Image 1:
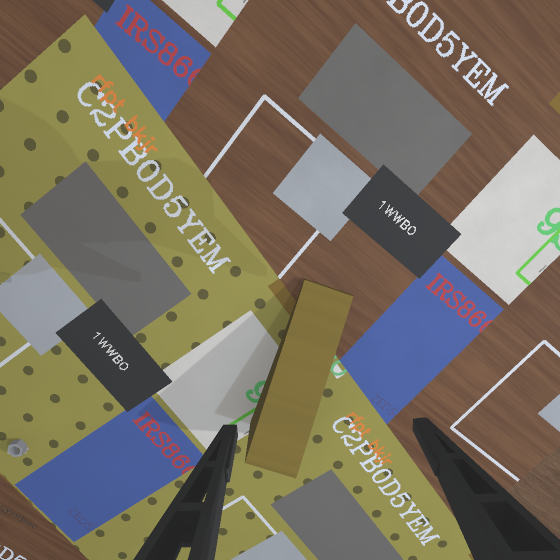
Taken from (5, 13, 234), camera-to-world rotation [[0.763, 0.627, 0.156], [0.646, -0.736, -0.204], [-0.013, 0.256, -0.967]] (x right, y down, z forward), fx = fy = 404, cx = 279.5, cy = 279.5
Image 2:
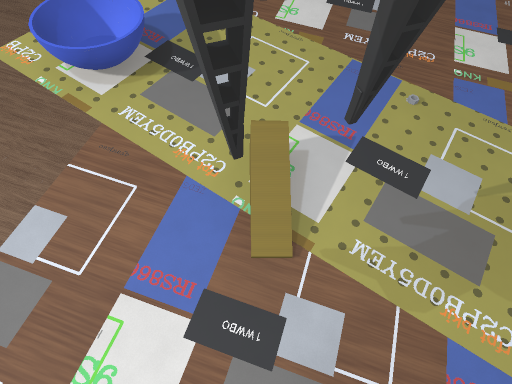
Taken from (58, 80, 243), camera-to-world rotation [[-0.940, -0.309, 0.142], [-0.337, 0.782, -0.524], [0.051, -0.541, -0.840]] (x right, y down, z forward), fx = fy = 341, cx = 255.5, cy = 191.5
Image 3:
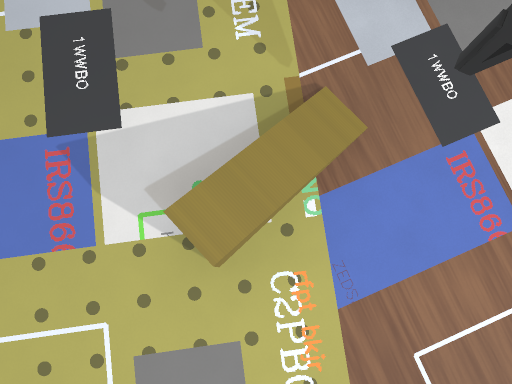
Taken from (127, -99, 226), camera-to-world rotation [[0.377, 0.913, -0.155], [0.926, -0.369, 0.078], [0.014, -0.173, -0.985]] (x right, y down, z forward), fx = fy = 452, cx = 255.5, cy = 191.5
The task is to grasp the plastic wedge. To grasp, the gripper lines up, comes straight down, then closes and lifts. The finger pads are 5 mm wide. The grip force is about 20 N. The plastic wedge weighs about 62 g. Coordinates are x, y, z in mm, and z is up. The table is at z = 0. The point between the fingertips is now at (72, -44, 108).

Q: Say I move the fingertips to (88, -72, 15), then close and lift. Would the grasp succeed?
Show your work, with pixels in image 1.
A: Open fingertips: (246, 380) and (349, 376)
Their height above the table: 15 mm
Way in: clear.
The fingers overlap it by 10 mm from their tips.
Width at the pads: 34 mm
Once gripped, the pads press on it about 20° from head-on.
Weight: about 62 g
Center of mass: (291, 392), 11 mm horizontally from the middle of where it's gripped
The pads can hold that.
Answer: Yes.
